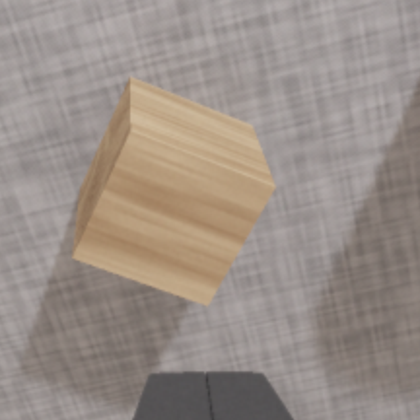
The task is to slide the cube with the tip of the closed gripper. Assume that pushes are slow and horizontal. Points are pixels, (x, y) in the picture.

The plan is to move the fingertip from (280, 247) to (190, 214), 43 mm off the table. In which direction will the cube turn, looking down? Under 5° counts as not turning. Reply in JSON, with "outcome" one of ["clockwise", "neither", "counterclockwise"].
{"outcome": "neither"}
